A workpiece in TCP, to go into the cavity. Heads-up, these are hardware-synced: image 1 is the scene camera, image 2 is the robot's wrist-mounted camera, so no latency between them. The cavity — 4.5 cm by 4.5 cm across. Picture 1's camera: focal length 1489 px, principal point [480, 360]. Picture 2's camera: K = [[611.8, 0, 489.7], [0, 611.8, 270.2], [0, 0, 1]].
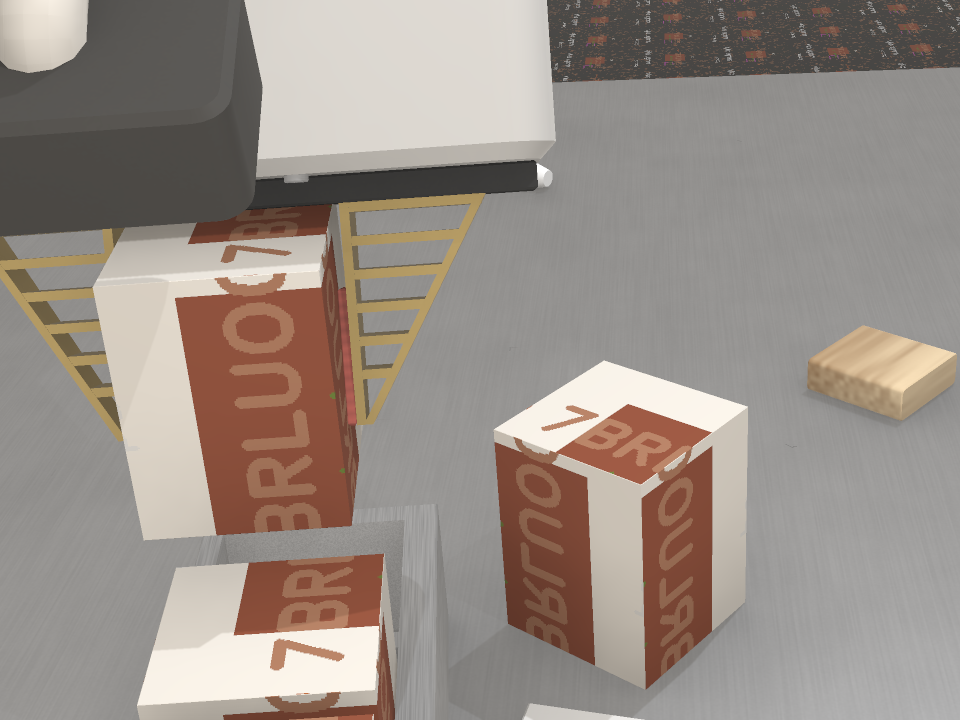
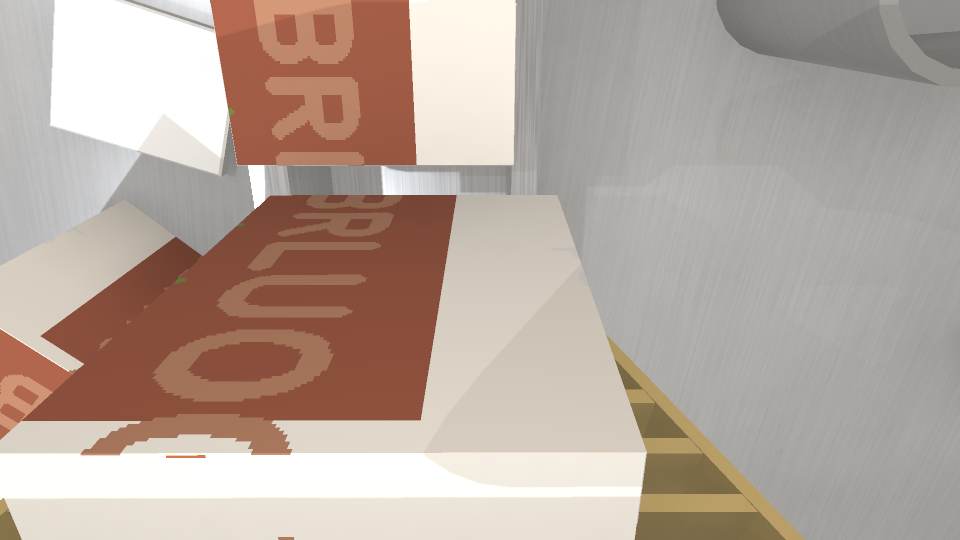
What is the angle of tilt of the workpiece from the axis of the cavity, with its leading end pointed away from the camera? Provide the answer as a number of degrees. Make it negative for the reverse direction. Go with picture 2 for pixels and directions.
-1
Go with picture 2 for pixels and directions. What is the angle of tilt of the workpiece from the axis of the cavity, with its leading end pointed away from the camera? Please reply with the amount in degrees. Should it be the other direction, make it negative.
-1
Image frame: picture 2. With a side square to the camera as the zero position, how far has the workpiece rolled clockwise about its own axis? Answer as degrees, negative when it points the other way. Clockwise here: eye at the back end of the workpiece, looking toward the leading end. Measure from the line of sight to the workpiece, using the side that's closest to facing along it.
-13
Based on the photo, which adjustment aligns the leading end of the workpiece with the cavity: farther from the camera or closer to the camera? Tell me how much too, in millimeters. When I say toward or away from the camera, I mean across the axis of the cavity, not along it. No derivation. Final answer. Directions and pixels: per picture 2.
Farther, 5.0 mm
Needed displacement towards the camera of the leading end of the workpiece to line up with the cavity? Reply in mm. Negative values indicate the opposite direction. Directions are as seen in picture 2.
-5.0
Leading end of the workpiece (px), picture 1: [259, 479]
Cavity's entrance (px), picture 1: [306, 579]
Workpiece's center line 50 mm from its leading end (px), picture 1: [227, 273]
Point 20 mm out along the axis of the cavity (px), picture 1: [295, 506]
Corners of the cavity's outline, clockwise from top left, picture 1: [223, 532], [404, 519], [399, 631], [196, 645]
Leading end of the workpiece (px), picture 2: [420, 321]
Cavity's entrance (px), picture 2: [405, 269]
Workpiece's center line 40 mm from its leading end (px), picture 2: [383, 499]
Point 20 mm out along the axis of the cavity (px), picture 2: [391, 311]
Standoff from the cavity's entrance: 29.8 mm
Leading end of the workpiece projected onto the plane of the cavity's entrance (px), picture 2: [435, 254]
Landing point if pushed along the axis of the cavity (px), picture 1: [277, 589]
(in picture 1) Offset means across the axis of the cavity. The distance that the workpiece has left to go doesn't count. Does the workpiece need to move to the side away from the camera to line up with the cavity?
Yes
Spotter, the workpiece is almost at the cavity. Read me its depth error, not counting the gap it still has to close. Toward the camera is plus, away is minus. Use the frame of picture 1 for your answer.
+2.1 mm
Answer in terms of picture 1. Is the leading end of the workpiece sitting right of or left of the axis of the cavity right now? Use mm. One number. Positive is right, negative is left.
-7.0
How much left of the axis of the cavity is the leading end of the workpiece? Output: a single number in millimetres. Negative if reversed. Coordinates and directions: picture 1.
7.0
